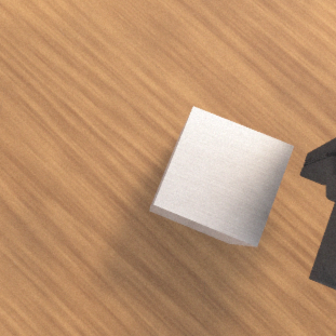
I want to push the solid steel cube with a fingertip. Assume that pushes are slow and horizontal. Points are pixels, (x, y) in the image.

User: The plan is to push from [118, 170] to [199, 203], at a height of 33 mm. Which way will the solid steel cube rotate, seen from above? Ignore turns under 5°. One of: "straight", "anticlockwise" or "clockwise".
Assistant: anticlockwise
